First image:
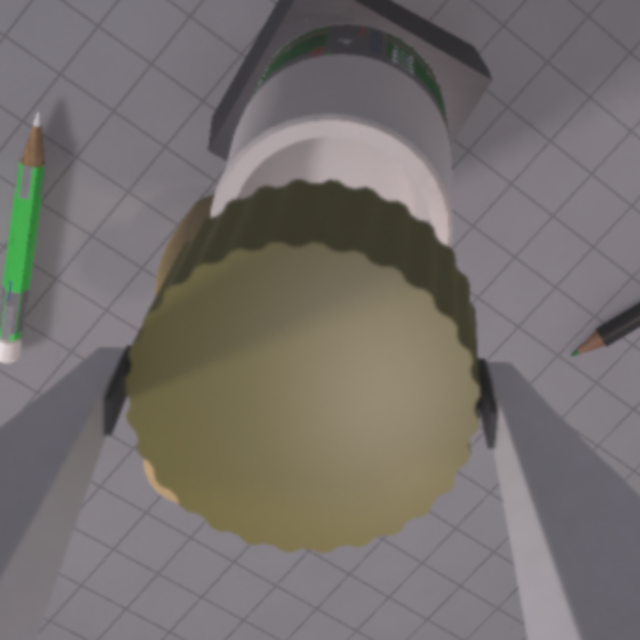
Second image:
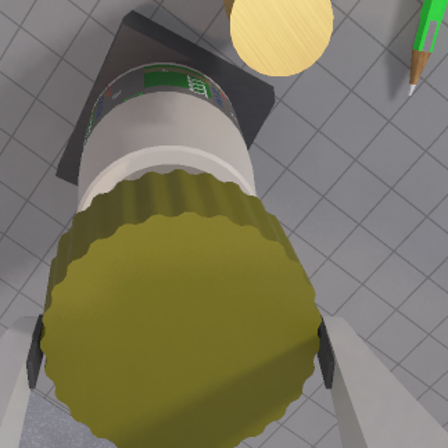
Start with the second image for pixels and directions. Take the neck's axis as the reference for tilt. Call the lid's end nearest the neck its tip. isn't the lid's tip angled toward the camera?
no

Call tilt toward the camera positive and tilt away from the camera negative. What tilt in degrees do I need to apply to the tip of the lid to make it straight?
+2°

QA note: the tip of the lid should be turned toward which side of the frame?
Right

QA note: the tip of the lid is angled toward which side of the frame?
Left

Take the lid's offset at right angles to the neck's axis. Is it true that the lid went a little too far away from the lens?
No
